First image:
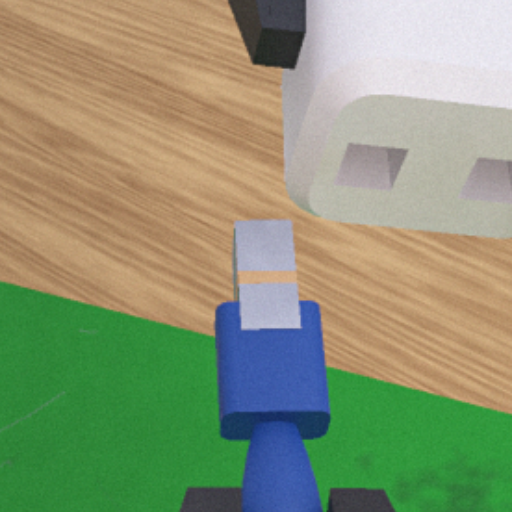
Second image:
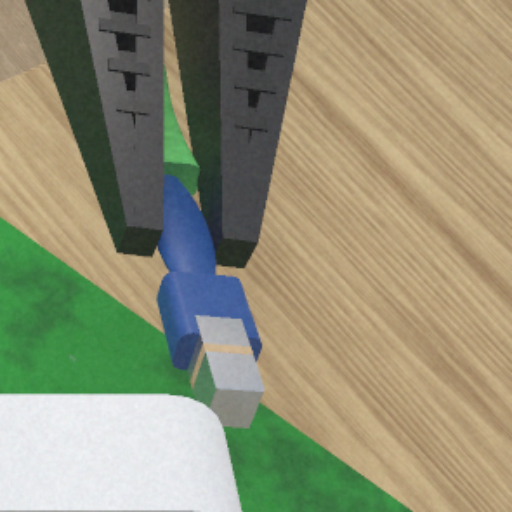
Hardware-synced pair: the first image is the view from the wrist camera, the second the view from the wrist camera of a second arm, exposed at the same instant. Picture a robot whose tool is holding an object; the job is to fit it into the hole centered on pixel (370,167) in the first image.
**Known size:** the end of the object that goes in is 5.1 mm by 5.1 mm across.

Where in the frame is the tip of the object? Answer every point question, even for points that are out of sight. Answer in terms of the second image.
[233, 408]
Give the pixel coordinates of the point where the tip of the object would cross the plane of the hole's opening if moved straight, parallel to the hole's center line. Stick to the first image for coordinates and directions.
[258, 158]
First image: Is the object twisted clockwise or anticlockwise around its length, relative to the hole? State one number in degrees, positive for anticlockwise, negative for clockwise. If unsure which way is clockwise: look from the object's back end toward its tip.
+7
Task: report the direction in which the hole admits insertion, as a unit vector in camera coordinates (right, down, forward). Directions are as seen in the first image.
[0.01, -0.89, 0.45]
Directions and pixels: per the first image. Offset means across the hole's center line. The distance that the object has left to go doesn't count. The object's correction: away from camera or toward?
Away from the camera.
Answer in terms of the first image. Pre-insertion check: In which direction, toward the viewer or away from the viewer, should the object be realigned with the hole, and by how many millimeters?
Away from the viewer, 2.6 mm
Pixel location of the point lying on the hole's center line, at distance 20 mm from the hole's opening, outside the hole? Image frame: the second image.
[117, 341]
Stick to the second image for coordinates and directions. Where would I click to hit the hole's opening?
[135, 472]
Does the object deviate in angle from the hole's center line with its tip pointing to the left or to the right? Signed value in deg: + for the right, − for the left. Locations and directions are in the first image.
-2
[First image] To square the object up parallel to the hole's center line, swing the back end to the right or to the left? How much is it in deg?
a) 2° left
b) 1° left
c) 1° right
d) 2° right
a
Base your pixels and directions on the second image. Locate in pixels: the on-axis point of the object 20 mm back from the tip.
[198, 291]
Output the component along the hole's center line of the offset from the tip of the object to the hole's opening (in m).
0.0095
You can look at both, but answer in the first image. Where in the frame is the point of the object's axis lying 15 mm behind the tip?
[271, 375]
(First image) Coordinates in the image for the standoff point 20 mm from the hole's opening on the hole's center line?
[384, 340]
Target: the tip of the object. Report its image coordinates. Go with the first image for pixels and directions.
[260, 237]
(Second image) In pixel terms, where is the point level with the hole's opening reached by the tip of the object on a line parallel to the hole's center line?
[248, 475]
